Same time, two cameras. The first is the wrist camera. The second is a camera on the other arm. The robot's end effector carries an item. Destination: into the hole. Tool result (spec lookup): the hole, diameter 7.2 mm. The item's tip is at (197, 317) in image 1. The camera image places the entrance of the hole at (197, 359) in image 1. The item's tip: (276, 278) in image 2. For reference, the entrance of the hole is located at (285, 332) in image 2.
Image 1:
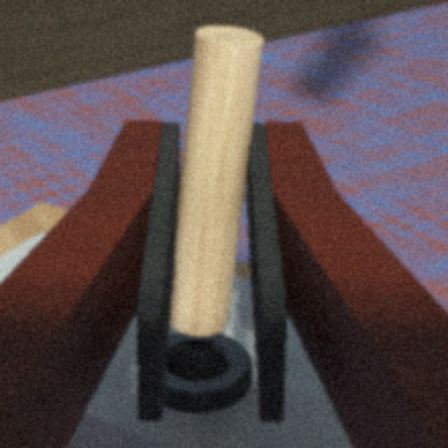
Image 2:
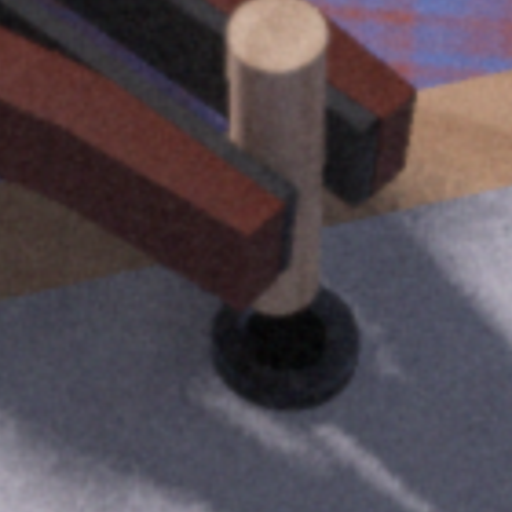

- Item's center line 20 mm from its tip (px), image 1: (216, 149)
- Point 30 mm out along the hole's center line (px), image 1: (198, 110)
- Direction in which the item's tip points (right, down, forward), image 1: [-0.10, 0.95, 0.28]
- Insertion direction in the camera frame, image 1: [-0.01, 0.96, 0.28]
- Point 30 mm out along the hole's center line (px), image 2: (312, 97)
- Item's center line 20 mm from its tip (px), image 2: (277, 135)
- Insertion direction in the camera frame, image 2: [0.03, 0.63, 0.78]
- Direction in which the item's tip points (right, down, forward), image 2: [0.10, 0.57, 0.82]
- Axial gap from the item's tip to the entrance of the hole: 6 mm
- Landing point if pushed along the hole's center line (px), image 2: (272, 322)
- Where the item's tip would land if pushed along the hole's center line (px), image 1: (196, 367)

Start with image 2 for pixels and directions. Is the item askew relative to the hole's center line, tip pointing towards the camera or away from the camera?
Away

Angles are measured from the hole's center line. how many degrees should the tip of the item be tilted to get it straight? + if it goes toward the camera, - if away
+5°

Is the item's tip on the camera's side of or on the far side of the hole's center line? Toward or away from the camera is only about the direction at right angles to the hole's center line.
Far side

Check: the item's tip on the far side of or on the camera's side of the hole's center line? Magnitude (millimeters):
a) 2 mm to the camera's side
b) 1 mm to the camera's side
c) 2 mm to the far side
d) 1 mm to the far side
d

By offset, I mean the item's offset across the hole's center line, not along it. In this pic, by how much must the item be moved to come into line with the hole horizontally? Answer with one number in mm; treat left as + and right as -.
-1 mm

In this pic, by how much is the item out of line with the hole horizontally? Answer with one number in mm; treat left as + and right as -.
+1 mm

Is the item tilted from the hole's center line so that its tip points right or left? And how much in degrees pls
3° right

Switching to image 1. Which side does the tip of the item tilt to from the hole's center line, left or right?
Left
